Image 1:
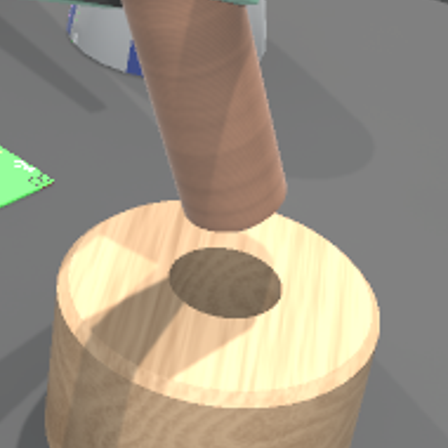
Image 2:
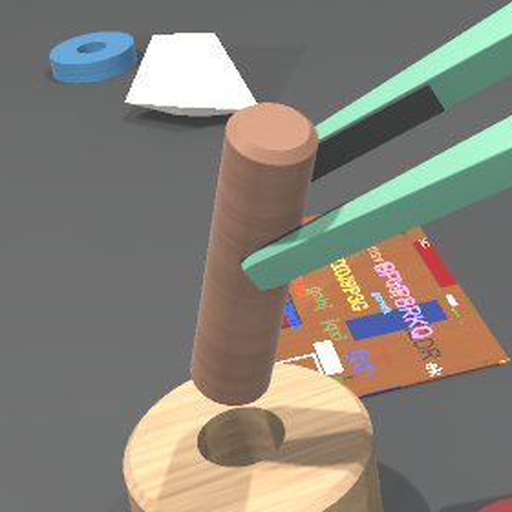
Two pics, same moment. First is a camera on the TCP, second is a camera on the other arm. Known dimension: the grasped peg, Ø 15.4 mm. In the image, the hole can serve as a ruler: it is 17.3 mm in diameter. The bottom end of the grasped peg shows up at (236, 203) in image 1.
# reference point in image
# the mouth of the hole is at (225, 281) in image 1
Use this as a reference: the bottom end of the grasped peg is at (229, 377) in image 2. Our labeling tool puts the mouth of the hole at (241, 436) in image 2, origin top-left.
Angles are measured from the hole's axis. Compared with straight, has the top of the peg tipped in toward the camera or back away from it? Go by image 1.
It has tipped 10 degrees in toward the camera.

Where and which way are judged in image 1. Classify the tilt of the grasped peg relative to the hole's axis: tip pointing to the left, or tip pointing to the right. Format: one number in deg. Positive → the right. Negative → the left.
19

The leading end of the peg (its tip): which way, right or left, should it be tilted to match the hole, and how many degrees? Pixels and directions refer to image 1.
Left, 19°

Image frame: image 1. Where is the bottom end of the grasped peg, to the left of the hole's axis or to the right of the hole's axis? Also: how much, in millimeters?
0 mm
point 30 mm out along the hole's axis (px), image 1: (256, 108)
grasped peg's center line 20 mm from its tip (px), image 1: (208, 94)
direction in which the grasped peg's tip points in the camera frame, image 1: [0.19, 0.80, 0.57]
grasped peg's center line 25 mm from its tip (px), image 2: (246, 285)
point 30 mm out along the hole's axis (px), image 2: (218, 302)
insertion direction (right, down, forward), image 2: [0.14, 0.95, 0.29]
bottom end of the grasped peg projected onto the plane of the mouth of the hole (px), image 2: (240, 437)
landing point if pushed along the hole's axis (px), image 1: (223, 279)

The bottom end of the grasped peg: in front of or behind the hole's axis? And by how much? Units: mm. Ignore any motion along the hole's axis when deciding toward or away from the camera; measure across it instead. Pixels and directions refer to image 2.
0 mm

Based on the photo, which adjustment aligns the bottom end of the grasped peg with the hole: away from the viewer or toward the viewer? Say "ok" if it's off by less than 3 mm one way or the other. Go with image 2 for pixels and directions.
ok
